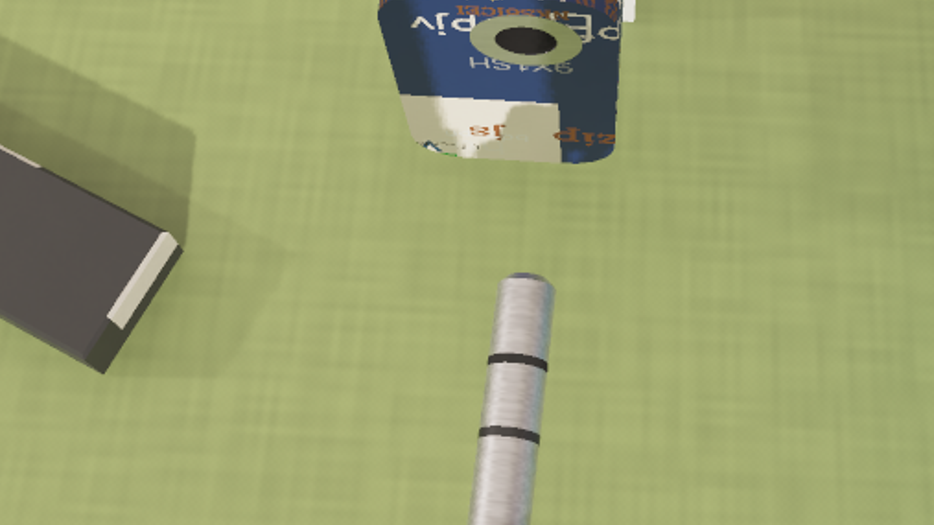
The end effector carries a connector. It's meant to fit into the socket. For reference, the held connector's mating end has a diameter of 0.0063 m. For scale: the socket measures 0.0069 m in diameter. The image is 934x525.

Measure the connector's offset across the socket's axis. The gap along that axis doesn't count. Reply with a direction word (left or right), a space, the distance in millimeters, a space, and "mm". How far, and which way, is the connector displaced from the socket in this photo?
right 2.5 mm
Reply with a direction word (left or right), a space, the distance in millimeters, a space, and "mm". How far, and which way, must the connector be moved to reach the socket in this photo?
left 2.5 mm
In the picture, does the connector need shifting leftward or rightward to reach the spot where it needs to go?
It needs shifting leftward.
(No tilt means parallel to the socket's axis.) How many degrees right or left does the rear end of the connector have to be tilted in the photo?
2° right.
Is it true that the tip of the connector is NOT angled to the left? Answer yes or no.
yes
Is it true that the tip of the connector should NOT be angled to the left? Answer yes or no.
no
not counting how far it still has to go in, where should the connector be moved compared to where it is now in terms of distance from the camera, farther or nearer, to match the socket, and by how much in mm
nearer, 8.0 mm
